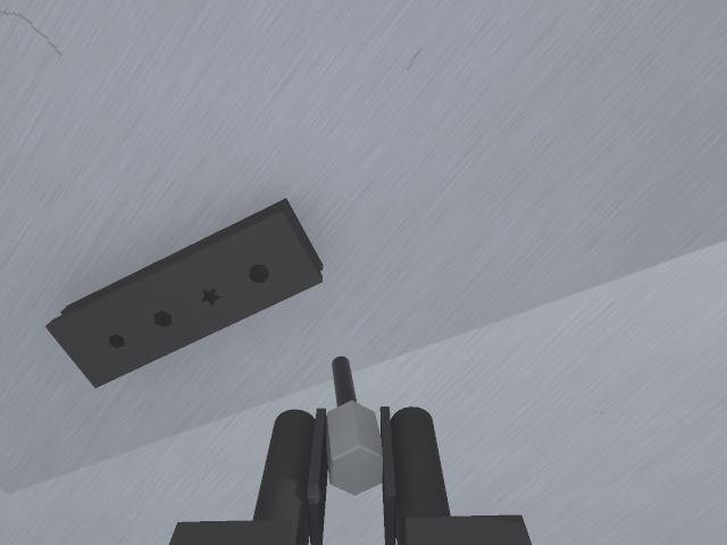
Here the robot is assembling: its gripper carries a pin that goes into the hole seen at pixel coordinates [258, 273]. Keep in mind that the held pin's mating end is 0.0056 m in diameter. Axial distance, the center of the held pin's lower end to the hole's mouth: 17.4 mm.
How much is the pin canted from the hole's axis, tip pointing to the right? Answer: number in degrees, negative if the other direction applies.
-3

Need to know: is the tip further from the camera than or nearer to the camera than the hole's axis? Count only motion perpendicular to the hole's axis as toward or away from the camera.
further

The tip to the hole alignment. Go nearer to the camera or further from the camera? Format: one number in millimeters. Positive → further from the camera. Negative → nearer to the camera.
-19.9

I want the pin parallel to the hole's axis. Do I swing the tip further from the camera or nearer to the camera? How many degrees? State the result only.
2° nearer

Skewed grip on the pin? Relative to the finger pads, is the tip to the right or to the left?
left
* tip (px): [340, 364]
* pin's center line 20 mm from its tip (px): [346, 400]
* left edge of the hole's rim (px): [248, 272]
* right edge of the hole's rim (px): [269, 274]
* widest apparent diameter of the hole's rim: 20 px
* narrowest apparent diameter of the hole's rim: 18 px
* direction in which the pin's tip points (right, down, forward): [-0.12, -0.34, 0.93]
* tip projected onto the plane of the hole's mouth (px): [339, 337]
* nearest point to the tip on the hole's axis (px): [251, 296]
